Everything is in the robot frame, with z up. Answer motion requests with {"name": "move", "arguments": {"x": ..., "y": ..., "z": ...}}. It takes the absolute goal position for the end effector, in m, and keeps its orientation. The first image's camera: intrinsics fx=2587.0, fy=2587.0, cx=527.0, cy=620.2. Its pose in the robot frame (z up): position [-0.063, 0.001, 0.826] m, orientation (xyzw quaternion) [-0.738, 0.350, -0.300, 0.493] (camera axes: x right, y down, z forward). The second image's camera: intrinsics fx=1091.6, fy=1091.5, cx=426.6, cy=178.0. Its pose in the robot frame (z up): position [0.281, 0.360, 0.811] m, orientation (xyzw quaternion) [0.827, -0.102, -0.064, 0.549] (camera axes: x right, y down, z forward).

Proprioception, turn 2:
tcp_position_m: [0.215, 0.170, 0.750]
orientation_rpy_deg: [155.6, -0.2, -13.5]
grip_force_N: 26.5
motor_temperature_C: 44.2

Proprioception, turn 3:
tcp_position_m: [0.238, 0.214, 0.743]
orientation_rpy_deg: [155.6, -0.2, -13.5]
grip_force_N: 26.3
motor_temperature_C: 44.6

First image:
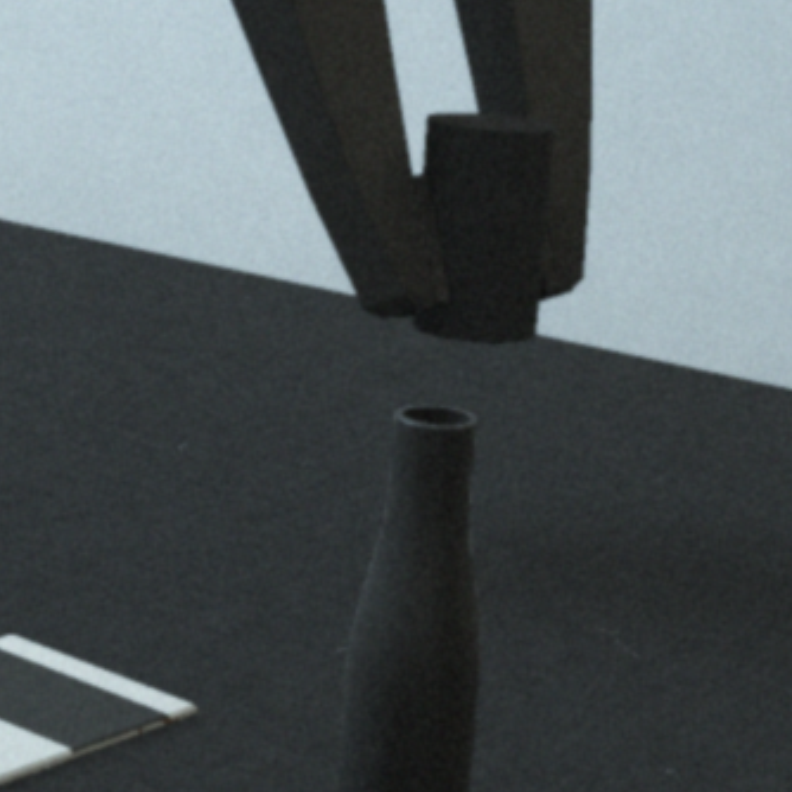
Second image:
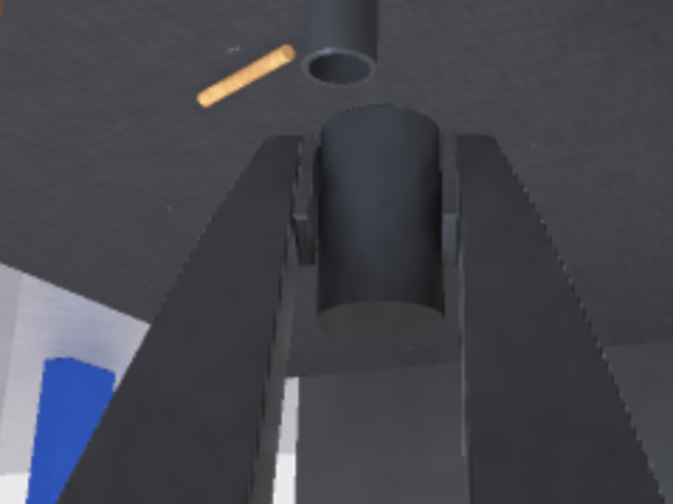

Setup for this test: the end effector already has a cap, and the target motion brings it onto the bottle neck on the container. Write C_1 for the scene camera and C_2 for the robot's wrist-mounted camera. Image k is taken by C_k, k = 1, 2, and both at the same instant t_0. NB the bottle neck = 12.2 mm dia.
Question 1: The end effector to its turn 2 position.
{"name": "move", "arguments": {"x": 0.215, "y": 0.170, "z": 0.750}}
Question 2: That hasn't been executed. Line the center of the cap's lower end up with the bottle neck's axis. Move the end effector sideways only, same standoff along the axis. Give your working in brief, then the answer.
Now at [0.238, 0.214, 0.743]
Move by [-0.007, 0.000, 0.000]
x: 0.238 - 0.007 = 0.231
y: 0.214 + 0.000 = 0.214
z: 0.743 + 0.000 = 0.743
Answer: {"name": "move", "arguments": {"x": 0.231, "y": 0.214, "z": 0.743}}
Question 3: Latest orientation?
[155.6, -0.2, -13.5]
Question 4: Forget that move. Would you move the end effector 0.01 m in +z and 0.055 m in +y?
{"name": "move", "arguments": {"x": 0.238, "y": 0.269, "z": 0.753}}
